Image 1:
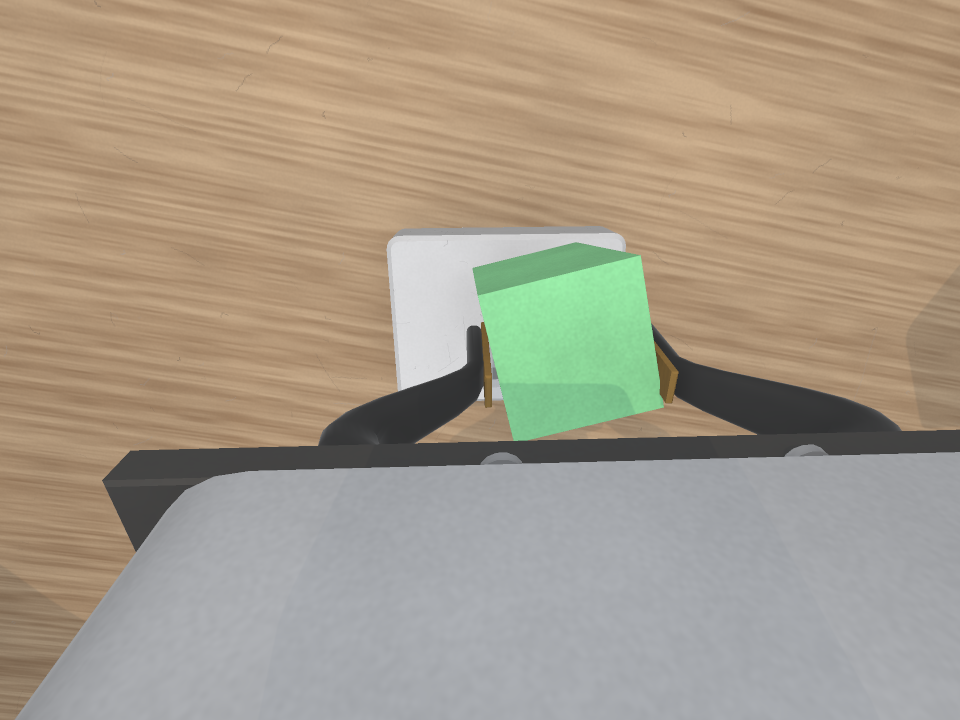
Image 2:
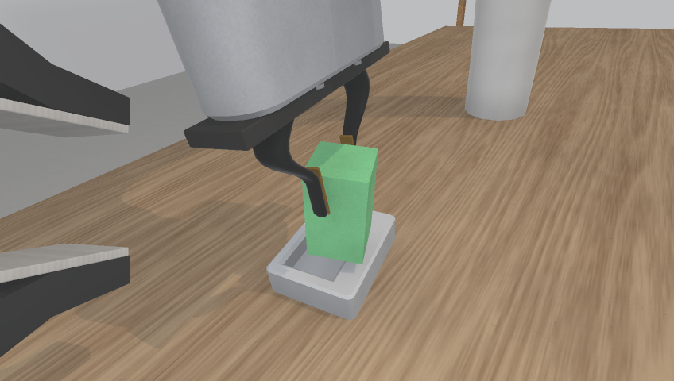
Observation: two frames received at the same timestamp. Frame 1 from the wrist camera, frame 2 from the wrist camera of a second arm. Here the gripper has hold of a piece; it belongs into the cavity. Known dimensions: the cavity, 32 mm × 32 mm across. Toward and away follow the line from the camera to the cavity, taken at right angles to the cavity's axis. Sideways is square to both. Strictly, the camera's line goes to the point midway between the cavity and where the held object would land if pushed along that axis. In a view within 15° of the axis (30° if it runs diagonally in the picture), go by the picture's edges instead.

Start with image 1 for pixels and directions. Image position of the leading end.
(534, 306)
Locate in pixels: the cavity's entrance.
(542, 335)
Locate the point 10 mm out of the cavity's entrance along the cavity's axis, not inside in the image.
(547, 346)
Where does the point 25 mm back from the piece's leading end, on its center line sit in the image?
(549, 323)
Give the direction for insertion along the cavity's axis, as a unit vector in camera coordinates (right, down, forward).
[-0.04, -0.37, 0.93]
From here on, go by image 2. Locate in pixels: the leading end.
(340, 239)
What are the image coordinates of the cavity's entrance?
(320, 250)
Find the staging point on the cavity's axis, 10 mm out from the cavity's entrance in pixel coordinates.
(318, 238)
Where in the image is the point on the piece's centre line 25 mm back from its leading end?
(341, 205)
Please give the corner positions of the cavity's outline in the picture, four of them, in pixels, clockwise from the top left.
(310, 227), (355, 239), (331, 278), (282, 261)
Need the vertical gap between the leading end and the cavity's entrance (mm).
9.5
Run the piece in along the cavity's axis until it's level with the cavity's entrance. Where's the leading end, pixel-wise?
(342, 251)
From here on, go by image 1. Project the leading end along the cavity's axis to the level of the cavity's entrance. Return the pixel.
(530, 297)
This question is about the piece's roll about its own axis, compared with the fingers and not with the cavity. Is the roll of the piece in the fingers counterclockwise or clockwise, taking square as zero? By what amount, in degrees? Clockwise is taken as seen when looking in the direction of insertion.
13 deg counterclockwise
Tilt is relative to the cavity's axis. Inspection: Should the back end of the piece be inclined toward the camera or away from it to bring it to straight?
The back end should be inclined 5° away from the camera.
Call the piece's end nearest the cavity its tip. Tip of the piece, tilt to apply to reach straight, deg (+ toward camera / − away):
5°
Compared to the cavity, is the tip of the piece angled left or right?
Left.
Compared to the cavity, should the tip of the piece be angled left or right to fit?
Right.
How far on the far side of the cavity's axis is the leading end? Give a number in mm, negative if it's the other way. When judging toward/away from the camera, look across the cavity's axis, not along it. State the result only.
-12.9
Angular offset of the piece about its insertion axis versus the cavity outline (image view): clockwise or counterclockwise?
counterclockwise
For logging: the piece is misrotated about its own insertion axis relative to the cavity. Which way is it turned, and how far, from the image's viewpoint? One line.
counterclockwise 13 degrees
